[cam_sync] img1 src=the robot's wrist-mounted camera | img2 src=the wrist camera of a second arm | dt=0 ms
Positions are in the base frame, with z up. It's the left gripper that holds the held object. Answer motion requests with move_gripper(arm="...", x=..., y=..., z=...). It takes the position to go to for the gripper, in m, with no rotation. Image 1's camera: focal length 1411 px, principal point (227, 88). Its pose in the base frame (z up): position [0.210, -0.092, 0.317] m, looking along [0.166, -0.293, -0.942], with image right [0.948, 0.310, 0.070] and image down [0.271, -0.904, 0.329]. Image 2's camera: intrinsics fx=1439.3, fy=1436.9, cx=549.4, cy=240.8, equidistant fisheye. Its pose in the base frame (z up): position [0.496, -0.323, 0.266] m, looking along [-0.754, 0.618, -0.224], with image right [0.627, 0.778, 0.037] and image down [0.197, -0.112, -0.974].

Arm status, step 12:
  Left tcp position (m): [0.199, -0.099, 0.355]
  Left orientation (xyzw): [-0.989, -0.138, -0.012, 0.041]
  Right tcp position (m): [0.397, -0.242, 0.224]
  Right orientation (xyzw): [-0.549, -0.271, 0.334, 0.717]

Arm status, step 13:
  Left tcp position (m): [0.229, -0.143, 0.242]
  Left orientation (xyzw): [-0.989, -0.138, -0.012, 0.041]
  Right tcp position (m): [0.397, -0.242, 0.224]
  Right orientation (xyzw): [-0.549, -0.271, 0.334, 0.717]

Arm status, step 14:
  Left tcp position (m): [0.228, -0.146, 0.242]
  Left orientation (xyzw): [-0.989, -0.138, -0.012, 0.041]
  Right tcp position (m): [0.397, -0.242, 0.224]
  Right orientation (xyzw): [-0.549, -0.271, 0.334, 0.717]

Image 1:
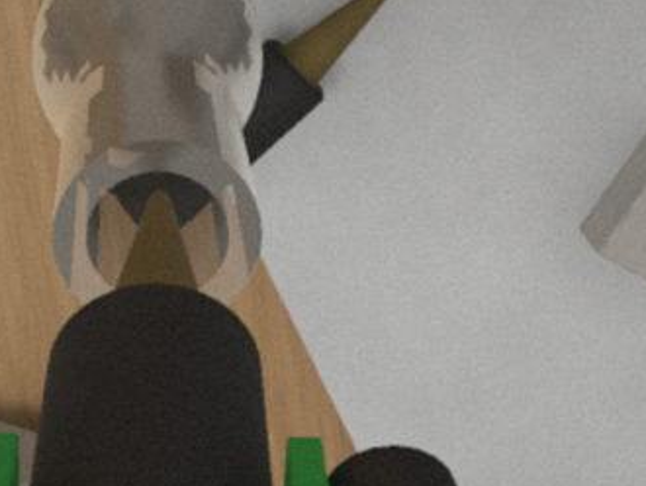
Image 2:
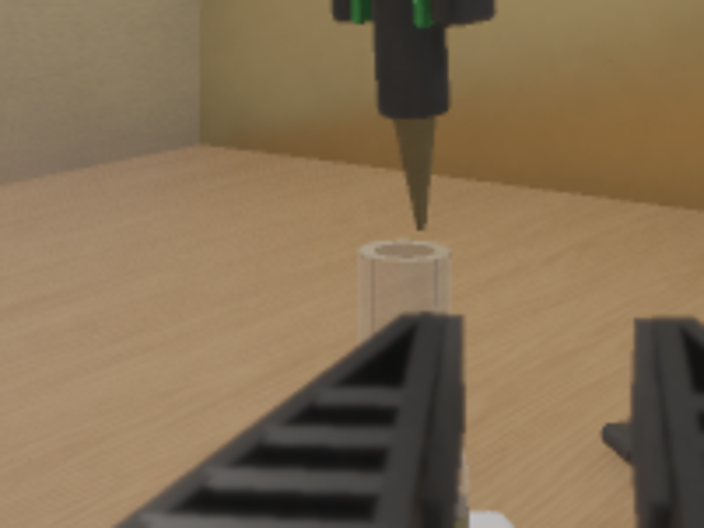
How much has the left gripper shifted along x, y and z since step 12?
[0.029, -0.047, -0.113]

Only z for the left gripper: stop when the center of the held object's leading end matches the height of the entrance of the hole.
move_gripper(arm="left", x=0.228, y=-0.146, z=0.238)

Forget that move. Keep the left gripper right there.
move_gripper(arm="left", x=0.228, y=-0.146, z=0.242)
